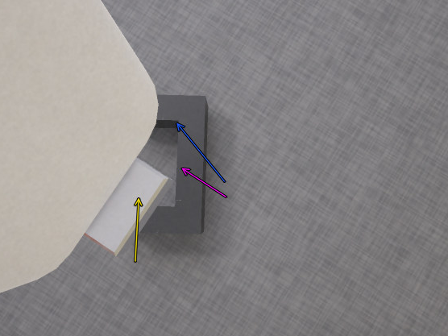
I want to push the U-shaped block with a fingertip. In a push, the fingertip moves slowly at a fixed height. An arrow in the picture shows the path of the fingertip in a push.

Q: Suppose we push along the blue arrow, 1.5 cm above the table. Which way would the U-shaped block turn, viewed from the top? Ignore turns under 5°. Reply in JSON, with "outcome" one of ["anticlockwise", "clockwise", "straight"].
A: {"outcome": "anticlockwise"}
